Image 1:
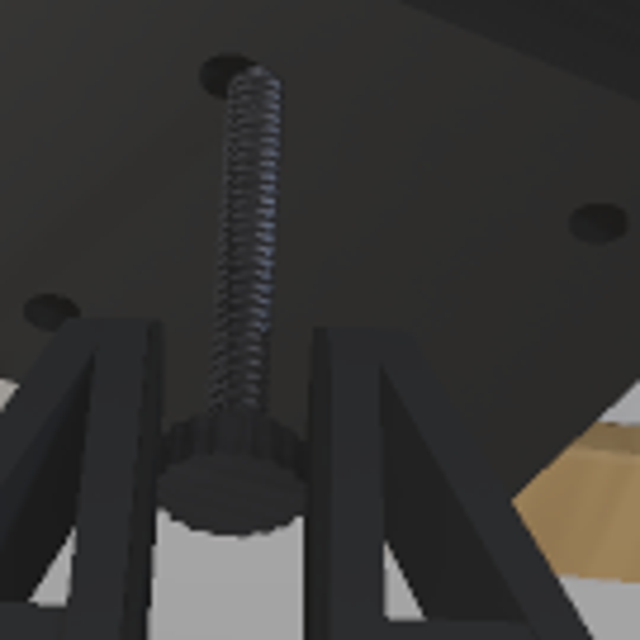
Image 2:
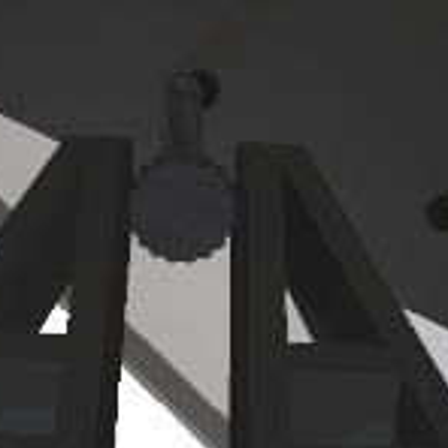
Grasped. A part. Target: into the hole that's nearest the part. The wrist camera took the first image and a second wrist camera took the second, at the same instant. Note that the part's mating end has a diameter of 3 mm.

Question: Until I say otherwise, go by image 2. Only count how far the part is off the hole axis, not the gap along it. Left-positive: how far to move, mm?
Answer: -1.3 mm
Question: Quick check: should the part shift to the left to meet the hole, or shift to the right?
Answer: It should shift to the right.
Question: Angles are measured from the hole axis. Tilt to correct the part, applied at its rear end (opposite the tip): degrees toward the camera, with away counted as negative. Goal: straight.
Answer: -2.6°
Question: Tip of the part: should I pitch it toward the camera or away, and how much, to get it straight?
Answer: Toward, 2.6°
